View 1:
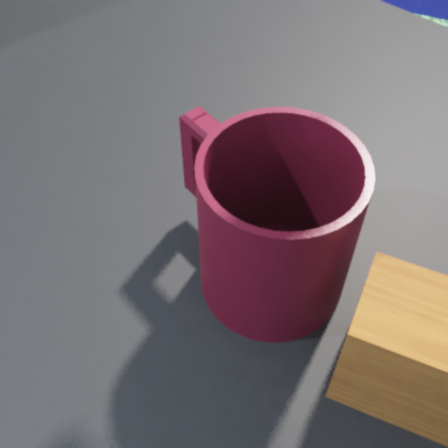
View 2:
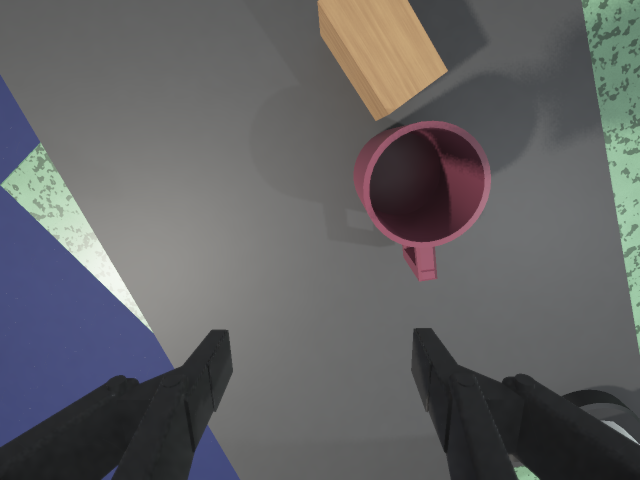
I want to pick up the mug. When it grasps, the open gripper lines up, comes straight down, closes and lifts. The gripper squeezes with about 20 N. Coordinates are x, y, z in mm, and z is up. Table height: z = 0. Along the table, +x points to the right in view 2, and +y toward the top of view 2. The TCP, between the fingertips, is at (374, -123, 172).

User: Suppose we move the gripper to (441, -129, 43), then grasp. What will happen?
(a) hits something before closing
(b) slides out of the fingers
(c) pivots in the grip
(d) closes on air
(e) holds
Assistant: e

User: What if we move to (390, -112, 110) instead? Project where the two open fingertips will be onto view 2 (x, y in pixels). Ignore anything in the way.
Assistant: (291, 262) and (416, 260)

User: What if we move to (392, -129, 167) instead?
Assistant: (282, 356) and (456, 355)

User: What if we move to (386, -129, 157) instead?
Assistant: (270, 340) and (431, 339)

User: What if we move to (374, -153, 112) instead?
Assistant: (265, 333) and (382, 332)
